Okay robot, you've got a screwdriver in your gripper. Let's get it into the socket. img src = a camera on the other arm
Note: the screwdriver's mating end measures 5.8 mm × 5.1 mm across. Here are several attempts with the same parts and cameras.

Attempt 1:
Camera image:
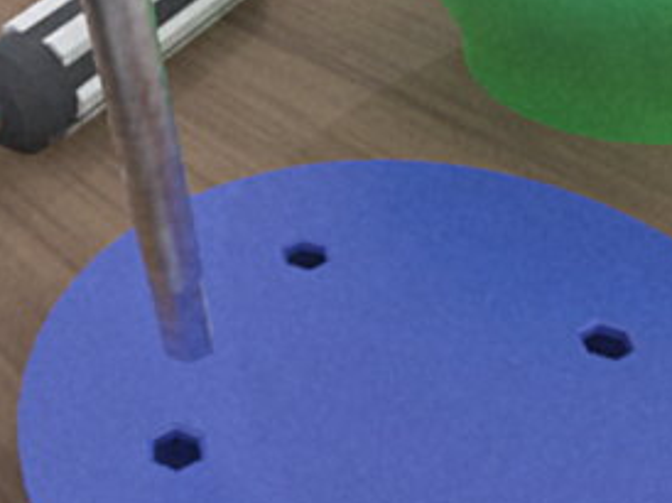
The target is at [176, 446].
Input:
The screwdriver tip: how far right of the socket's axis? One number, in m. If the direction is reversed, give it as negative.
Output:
0.0022
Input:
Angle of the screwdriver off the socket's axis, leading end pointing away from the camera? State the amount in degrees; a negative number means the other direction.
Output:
-4
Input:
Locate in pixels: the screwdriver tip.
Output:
[190, 347]
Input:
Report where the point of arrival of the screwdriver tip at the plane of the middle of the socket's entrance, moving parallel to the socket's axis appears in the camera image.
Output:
[194, 422]
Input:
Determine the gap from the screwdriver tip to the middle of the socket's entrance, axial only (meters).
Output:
0.0121 m

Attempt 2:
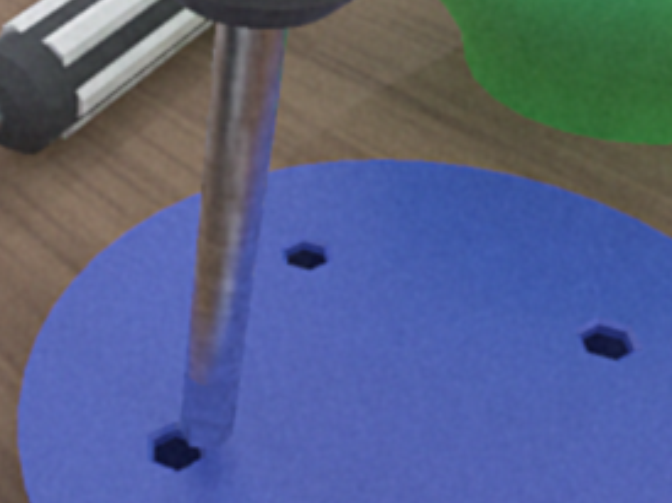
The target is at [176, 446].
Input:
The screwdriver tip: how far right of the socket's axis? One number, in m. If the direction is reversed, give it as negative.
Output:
0.0033
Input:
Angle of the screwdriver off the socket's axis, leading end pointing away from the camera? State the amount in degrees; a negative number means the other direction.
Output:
-3
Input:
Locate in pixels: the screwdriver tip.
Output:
[205, 433]
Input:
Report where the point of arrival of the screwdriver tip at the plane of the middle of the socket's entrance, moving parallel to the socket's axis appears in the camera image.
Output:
[206, 447]
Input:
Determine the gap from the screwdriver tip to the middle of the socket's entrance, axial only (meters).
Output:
0.0025 m

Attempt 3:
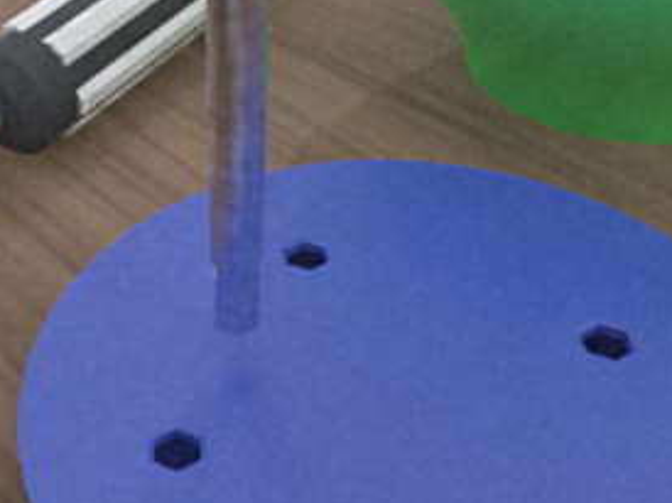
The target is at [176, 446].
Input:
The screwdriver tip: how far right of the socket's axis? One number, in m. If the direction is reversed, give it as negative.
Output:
0.0074
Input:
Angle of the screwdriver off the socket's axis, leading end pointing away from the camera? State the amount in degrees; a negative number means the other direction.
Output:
0
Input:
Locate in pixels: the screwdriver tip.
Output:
[236, 320]
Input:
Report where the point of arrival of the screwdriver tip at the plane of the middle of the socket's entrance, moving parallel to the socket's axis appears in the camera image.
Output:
[236, 352]
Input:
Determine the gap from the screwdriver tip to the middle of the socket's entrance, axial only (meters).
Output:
0.0053 m

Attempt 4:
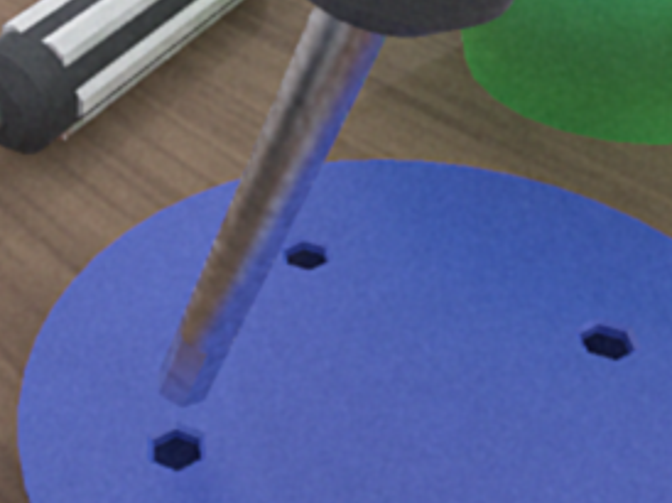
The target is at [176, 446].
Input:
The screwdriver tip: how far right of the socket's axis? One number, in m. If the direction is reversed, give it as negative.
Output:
0.0009
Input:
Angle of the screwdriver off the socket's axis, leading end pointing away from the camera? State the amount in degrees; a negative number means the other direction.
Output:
7
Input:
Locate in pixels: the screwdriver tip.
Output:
[180, 388]
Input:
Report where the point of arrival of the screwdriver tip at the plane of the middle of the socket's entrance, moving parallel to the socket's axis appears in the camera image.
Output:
[183, 437]
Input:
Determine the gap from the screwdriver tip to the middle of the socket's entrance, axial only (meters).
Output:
0.0082 m

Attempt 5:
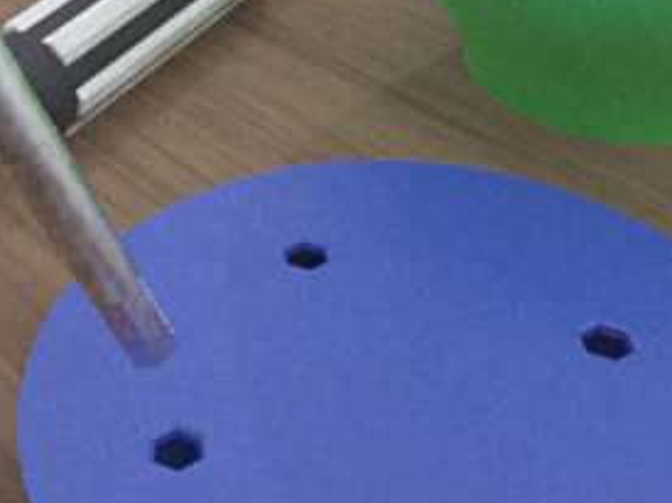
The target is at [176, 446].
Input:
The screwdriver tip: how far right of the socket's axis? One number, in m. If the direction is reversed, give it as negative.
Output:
-0.0015
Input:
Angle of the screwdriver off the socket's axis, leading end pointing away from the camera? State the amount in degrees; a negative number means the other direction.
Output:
-2
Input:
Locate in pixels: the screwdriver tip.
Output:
[155, 350]
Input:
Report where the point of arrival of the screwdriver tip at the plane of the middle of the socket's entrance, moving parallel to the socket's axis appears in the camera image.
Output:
[163, 444]
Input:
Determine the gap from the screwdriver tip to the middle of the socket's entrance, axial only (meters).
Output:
0.0151 m

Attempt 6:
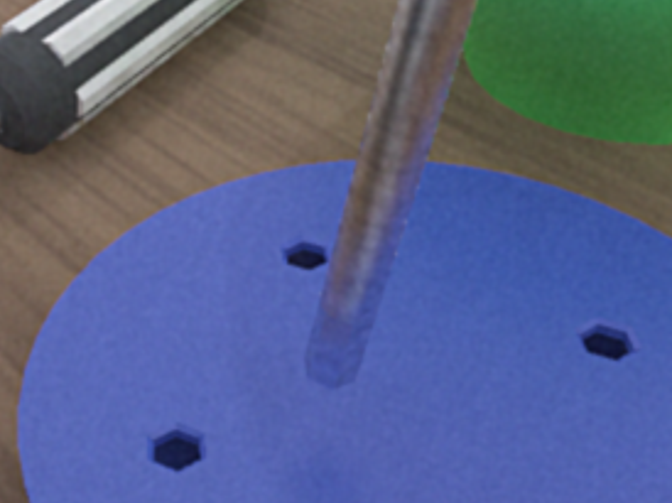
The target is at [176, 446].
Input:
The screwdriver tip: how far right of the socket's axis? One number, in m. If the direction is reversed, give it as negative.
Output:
0.0164
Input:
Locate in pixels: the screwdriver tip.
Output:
[328, 371]
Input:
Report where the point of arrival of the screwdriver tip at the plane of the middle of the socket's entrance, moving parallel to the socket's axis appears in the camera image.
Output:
[324, 427]
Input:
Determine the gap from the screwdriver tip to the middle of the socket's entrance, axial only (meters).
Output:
0.0090 m

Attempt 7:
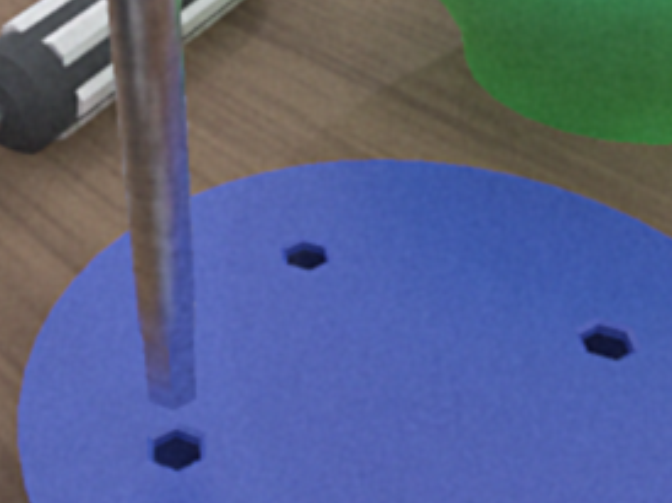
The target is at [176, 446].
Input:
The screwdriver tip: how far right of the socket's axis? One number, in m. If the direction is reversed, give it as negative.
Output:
0.0000
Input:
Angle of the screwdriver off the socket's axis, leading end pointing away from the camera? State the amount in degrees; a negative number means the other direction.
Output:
0
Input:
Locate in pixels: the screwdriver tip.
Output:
[172, 392]
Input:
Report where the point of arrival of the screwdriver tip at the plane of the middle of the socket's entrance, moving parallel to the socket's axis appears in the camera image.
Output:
[176, 446]
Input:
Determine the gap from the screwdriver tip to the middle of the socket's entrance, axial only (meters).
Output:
0.0091 m

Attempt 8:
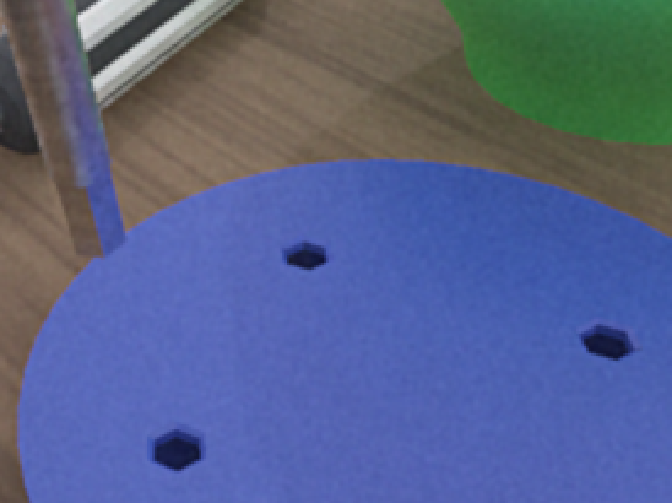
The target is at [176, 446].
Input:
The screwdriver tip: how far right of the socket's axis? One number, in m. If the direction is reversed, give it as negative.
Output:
-0.0059
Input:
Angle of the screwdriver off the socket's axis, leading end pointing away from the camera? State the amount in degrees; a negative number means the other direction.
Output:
7
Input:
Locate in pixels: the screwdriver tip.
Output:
[99, 240]
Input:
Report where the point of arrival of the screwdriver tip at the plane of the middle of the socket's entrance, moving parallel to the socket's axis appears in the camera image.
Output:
[122, 424]
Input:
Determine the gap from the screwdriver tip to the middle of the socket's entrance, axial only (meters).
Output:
0.0276 m
